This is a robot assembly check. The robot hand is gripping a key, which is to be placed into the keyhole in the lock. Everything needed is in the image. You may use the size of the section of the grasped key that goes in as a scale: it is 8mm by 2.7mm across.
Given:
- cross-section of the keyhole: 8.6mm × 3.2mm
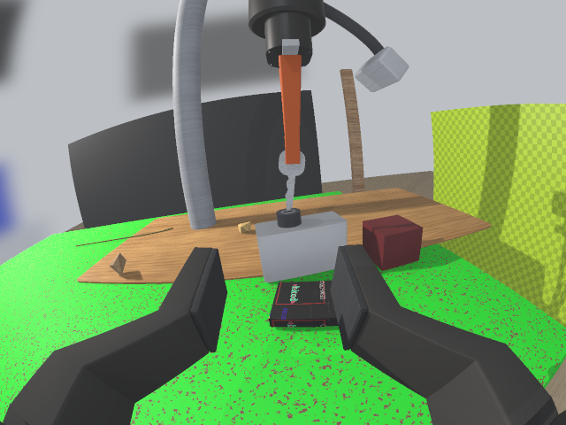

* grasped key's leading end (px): (287, 209)
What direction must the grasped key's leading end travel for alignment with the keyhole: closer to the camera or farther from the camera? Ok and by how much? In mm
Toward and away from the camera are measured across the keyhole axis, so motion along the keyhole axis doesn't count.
Can't tell exactly from this view: probably between 9.0 mm closer and 5.0 mm farther. A closer look or another angle would help.
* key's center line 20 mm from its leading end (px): (289, 188)
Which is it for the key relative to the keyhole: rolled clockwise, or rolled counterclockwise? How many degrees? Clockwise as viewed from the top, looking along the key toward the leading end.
Hard to tell from this view: somewhere between 31° clockwise and 23° counterclockwise. I'd look again from closer, or from another side.
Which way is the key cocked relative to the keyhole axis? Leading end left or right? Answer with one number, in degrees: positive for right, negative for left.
-11
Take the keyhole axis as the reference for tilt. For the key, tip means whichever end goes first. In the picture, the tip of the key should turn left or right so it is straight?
right
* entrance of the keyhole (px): (288, 211)
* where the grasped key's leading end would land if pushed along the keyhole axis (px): (288, 211)
